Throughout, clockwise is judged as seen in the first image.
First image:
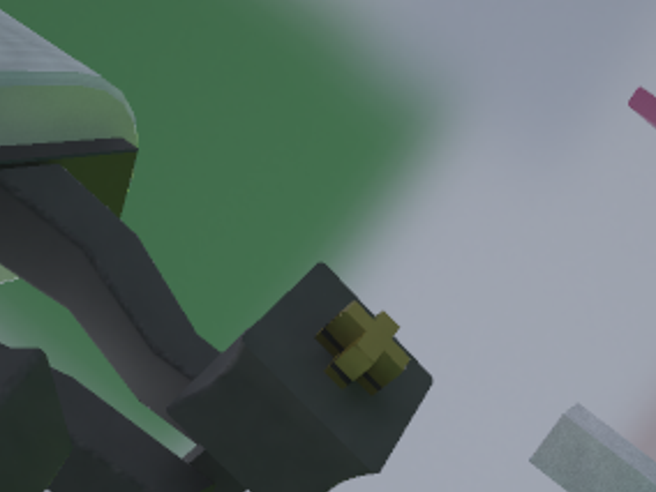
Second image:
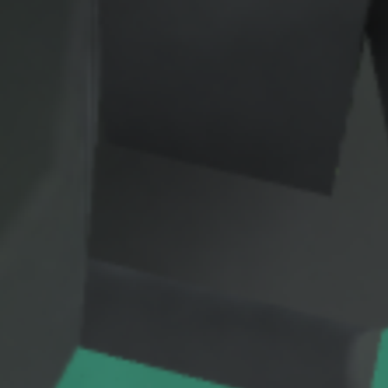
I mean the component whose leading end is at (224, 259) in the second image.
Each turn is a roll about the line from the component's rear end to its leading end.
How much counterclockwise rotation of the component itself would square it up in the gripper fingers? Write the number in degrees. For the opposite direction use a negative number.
-15

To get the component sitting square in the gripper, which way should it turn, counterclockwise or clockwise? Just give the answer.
clockwise
